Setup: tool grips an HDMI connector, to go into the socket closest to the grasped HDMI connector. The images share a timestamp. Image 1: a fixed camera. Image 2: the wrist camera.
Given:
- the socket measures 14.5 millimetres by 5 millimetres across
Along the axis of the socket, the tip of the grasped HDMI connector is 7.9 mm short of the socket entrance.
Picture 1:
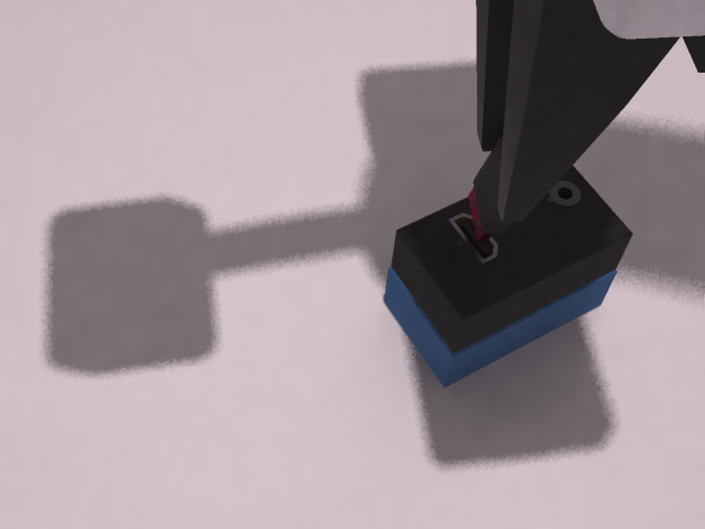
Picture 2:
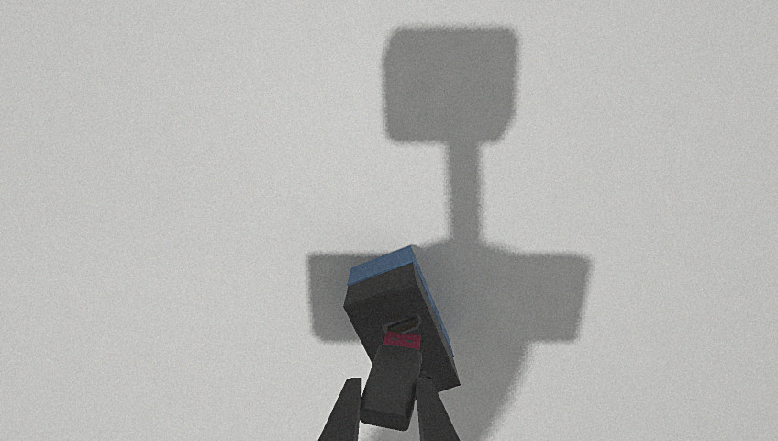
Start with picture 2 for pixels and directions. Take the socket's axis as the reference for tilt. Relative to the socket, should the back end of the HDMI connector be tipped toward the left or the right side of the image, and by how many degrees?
Toward the right side, 13 degrees
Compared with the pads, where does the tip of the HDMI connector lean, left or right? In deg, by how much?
right, 12°
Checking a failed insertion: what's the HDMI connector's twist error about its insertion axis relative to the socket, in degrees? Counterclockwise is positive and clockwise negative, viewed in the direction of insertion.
-22°
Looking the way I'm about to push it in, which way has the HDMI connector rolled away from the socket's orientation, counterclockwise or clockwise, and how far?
Clockwise, 22°.
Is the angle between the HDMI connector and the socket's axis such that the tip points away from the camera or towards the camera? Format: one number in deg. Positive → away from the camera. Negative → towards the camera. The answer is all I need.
-4
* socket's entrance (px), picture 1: (476, 236)
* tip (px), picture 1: (480, 219)
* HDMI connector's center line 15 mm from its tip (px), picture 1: (496, 195)
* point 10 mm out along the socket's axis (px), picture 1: (481, 214)
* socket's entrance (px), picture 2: (402, 326)
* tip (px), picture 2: (404, 337)
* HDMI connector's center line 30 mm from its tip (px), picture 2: (388, 399)
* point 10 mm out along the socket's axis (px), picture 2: (403, 340)
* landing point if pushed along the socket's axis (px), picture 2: (403, 325)
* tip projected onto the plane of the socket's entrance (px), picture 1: (475, 235)
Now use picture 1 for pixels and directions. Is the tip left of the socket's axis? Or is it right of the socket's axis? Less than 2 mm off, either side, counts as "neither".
neither
